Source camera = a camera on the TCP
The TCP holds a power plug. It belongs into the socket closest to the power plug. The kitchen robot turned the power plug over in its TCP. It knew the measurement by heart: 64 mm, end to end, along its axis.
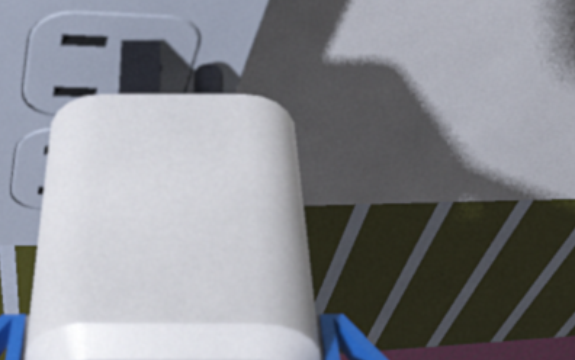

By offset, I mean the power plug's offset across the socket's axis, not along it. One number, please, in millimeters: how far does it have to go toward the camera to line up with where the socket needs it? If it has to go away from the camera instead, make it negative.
+0.7 mm

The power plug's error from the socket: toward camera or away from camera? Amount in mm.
Away from camera, 0.7 mm.

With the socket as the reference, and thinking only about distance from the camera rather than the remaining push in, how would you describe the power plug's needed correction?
Closer to the camera

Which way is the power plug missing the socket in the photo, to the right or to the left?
It's missing it to the right.

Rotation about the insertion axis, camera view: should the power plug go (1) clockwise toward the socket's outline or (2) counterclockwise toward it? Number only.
1

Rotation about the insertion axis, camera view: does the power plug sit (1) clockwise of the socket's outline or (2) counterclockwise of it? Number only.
2

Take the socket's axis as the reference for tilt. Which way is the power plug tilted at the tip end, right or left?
Right

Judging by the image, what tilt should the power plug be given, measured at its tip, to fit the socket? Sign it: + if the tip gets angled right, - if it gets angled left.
-6°

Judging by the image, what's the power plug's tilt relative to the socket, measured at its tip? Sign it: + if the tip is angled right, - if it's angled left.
6°

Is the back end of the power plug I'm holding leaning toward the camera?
Yes.

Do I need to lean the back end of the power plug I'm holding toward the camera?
No.
